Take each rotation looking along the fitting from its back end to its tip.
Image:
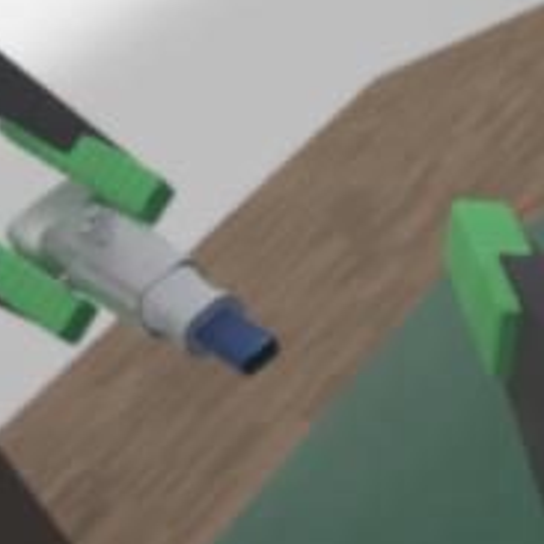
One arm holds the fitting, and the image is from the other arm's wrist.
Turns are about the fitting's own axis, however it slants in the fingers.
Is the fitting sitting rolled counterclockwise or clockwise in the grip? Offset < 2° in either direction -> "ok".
Counterclockwise
